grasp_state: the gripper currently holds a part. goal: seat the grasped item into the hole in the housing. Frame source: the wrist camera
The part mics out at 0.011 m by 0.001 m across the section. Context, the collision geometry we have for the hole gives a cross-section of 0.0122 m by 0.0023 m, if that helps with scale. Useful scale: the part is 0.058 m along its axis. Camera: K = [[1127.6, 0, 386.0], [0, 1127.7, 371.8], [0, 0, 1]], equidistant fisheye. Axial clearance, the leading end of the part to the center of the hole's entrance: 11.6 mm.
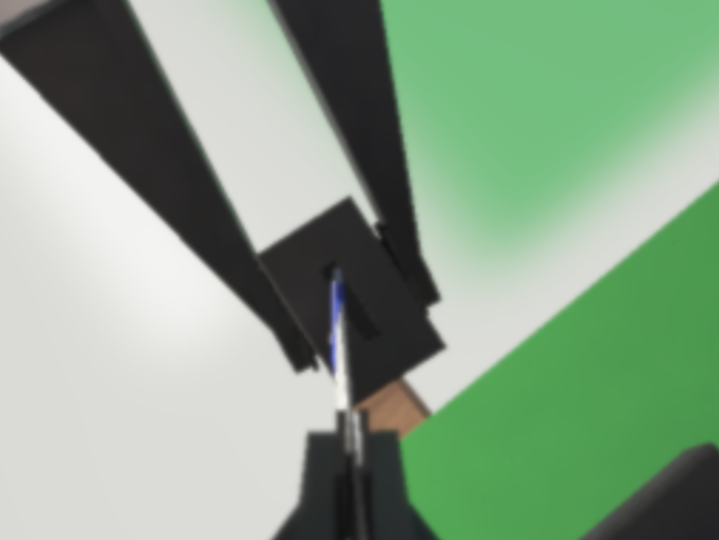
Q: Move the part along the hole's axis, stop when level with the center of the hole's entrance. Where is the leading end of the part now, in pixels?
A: (337, 304)
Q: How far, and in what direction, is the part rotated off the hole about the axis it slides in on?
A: 34 degrees clockwise
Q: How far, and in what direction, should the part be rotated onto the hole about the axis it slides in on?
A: 34 degrees counterclockwise
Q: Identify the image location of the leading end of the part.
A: (336, 305)
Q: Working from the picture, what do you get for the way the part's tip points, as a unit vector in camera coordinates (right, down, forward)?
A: [-0.08, -0.51, 0.86]
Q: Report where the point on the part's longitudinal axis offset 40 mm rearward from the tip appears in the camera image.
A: (351, 479)
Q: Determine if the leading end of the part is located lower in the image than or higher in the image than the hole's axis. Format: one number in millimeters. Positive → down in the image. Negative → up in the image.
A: 0.4
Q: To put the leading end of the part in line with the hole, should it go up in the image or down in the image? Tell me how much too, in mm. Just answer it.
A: up, 0.4 mm
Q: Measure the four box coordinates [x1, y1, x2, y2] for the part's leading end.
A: [331, 269, 340, 341]
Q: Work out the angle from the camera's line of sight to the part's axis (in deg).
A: 27°
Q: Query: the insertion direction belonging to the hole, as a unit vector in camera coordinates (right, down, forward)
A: [-0.03, -0.07, 1.00]
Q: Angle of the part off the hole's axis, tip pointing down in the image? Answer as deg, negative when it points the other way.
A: -26
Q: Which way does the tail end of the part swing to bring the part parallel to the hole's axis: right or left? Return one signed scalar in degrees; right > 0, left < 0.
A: -3
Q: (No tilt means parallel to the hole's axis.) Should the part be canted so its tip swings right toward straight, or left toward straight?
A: Right
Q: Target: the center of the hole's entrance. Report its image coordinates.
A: (351, 301)
